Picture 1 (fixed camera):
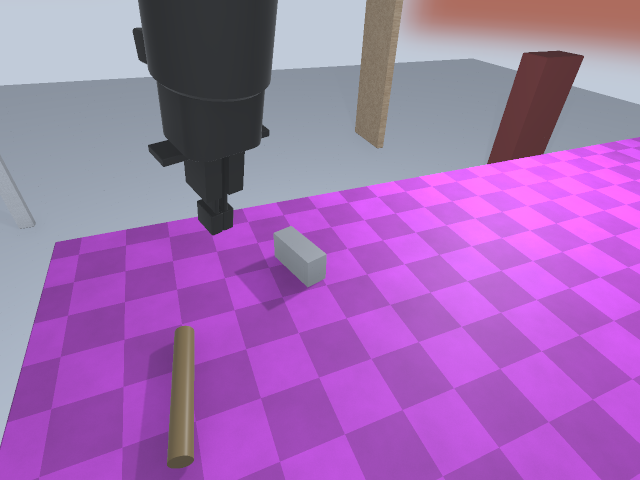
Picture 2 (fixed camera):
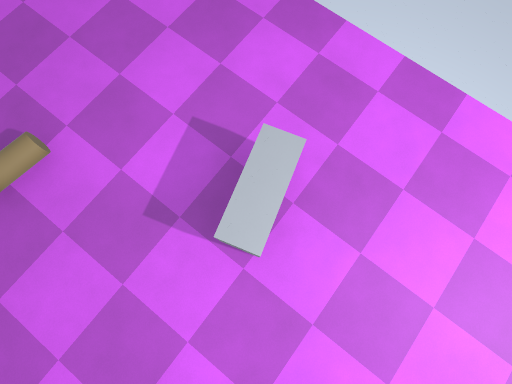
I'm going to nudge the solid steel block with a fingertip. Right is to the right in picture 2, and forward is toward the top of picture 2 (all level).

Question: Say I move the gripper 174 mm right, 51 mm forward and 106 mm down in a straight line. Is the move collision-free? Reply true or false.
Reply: true
